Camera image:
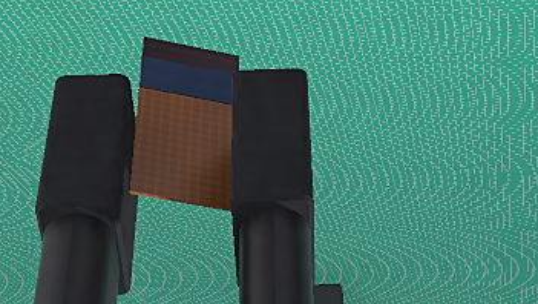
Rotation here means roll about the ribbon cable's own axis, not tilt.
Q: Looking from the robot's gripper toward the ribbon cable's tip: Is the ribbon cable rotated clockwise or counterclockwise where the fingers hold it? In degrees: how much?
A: Clockwise, 17.7°
